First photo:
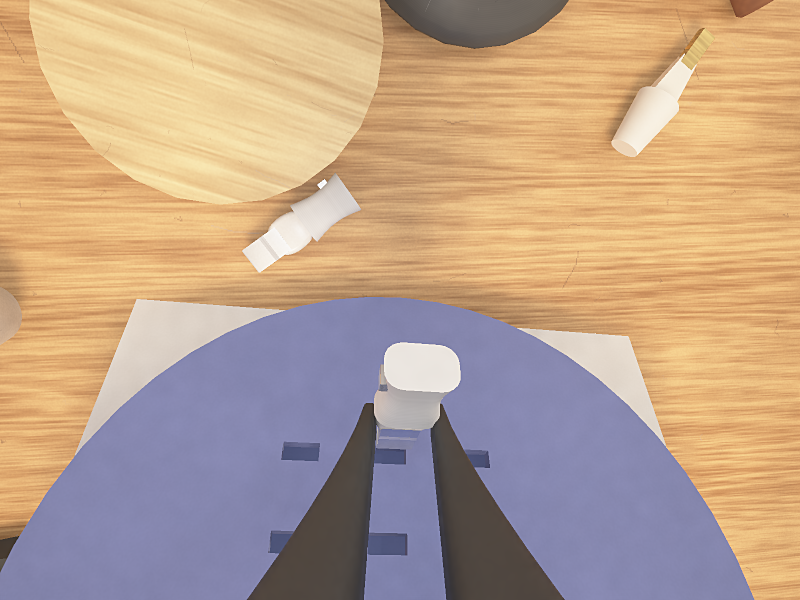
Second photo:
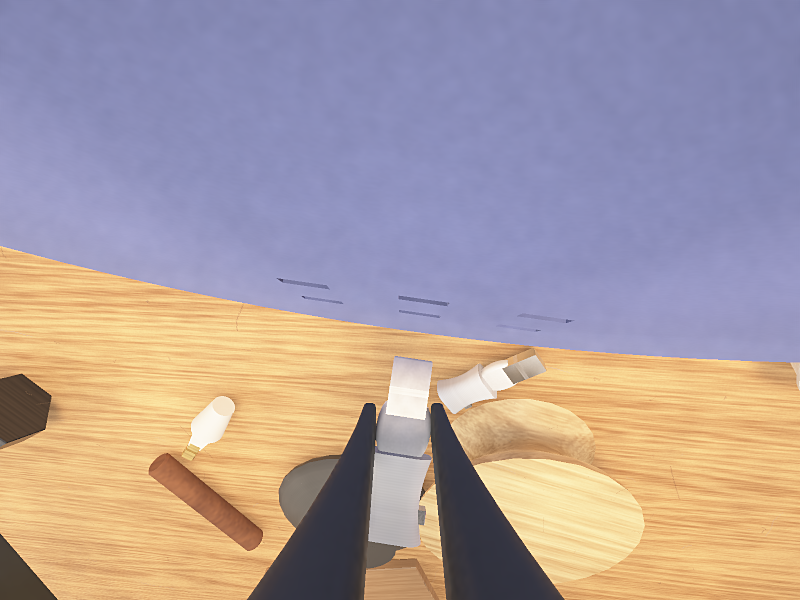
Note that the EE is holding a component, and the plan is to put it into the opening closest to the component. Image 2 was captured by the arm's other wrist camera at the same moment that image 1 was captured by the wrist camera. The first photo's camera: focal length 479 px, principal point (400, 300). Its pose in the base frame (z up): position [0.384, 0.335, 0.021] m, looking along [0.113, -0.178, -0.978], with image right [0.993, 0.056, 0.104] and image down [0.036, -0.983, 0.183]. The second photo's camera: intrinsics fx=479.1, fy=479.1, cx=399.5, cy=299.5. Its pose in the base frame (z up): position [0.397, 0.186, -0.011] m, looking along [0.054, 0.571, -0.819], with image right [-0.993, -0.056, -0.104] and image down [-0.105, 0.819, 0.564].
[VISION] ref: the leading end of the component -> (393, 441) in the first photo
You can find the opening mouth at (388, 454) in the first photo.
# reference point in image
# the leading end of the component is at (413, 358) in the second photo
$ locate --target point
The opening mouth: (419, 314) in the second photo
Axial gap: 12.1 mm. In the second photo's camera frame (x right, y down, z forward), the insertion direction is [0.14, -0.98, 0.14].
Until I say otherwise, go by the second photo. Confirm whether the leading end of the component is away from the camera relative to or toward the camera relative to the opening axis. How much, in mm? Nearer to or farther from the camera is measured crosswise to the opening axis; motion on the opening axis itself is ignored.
0 mm

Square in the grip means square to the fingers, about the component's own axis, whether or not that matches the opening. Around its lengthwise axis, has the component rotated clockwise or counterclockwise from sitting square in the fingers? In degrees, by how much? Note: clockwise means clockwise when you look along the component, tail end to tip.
0°

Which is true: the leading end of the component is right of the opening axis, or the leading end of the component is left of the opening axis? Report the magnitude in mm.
0 mm
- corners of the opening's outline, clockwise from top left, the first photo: (370, 445), (405, 446), (406, 464), (370, 463)
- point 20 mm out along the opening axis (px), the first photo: (397, 430)
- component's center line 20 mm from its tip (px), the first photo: (404, 413)
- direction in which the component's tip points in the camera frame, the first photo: [-0.15, 0.59, 0.80]
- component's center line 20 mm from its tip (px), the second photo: (402, 435)
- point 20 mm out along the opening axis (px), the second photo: (409, 388)
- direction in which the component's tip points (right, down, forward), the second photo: [0.15, -0.98, 0.14]
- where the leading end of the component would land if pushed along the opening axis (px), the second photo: (419, 314)
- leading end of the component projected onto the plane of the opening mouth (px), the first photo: (388, 455)

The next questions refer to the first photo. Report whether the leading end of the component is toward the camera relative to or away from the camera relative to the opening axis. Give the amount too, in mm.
0 mm

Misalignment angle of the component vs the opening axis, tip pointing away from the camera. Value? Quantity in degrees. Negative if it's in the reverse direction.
0
